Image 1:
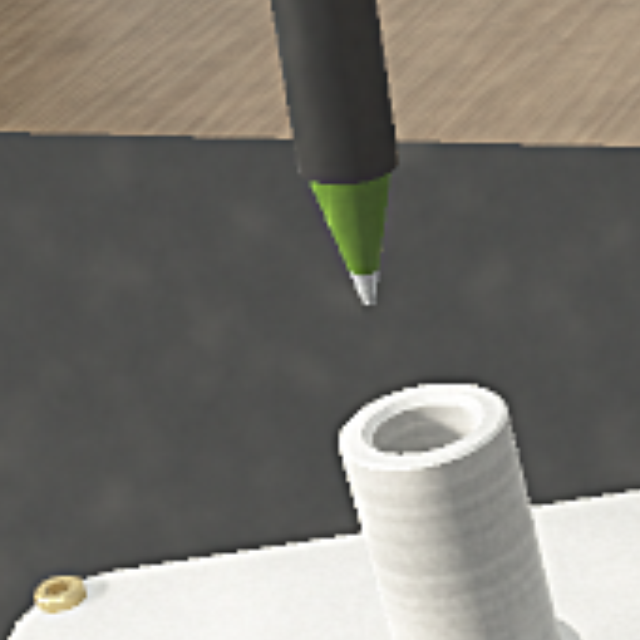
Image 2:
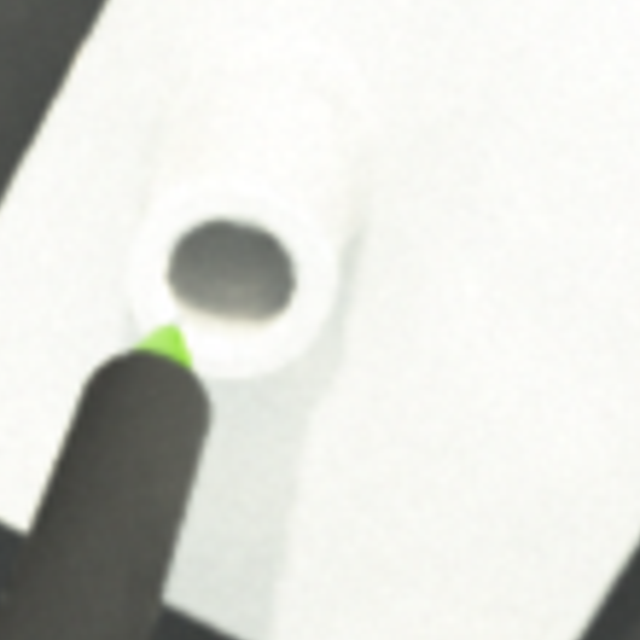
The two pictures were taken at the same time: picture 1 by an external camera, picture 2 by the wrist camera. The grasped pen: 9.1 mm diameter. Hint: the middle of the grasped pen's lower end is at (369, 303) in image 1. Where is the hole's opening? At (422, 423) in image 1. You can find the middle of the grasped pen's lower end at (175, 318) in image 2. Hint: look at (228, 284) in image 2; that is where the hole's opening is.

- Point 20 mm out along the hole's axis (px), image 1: (376, 242)
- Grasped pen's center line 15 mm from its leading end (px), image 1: (347, 157)
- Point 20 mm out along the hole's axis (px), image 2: (203, 380)
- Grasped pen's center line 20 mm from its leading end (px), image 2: (132, 450)
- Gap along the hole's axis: 15 mm
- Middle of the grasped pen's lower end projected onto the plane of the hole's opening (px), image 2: (197, 248)
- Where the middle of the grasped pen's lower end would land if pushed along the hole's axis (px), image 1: (405, 442)

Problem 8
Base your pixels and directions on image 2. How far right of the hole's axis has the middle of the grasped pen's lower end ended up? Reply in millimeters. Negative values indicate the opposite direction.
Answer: -3

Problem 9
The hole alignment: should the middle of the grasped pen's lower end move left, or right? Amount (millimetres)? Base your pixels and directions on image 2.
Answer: 3 mm right

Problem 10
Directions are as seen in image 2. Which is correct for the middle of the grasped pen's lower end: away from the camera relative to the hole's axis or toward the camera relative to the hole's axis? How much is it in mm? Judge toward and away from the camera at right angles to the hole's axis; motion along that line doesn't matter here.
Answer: 2 mm toward

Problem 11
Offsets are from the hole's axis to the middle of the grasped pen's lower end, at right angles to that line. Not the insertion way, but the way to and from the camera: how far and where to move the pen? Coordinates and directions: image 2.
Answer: 2 mm farther from the camera

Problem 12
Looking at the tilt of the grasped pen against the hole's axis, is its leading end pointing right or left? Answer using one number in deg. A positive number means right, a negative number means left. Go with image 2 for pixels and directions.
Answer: 1

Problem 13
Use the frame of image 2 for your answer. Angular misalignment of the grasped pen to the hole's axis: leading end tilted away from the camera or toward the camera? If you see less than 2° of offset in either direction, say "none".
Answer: Toward
